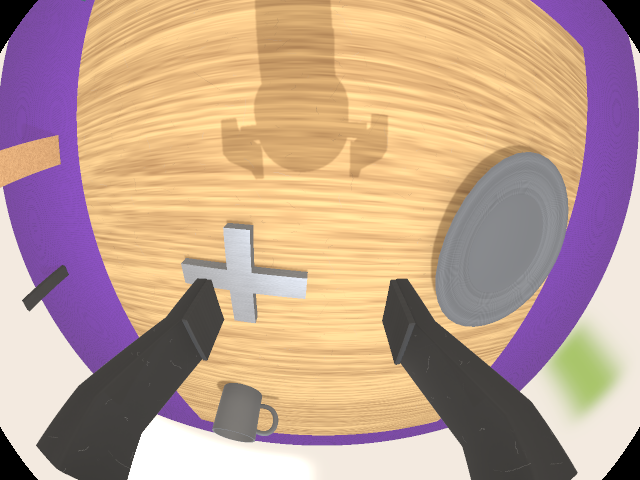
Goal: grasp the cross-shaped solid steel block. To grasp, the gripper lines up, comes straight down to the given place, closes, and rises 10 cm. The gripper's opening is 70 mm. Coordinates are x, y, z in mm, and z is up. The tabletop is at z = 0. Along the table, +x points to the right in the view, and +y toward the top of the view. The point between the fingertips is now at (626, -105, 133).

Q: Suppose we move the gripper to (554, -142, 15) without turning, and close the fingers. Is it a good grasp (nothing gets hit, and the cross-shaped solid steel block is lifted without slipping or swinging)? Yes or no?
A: No

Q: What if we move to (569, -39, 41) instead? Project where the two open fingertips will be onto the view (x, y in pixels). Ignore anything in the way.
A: (186, 143) and (274, 131)

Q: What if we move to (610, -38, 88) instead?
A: (205, 136) and (341, 126)

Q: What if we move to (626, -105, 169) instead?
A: (184, 370) and (411, 377)

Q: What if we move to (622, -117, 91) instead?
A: (240, 272) and (357, 272)

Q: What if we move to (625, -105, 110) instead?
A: (231, 271) and (372, 270)

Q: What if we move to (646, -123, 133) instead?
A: (267, 333) and (417, 327)

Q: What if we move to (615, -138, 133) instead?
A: (216, 346) and (351, 351)

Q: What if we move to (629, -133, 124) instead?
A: (241, 331) and (377, 331)
